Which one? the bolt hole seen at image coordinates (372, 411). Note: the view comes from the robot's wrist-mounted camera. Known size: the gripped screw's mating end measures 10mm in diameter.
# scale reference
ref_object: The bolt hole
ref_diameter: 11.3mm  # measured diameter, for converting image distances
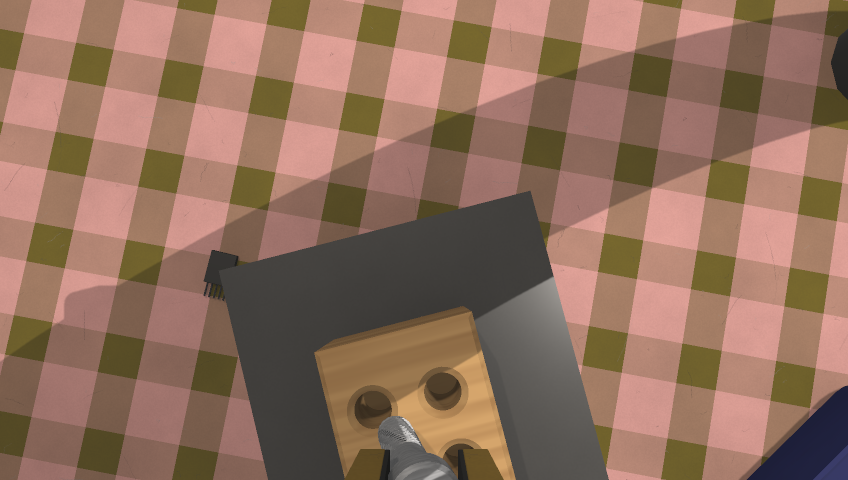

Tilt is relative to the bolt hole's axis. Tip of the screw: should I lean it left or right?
Right.
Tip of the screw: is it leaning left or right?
Left.
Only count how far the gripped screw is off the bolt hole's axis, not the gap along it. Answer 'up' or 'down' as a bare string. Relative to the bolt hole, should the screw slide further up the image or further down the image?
up
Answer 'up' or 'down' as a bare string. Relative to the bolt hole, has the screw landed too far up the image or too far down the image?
down
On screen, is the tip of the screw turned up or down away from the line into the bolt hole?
up
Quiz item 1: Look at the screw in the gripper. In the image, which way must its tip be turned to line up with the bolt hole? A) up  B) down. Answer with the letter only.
B
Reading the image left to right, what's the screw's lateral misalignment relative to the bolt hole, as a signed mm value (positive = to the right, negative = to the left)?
+7.2 mm
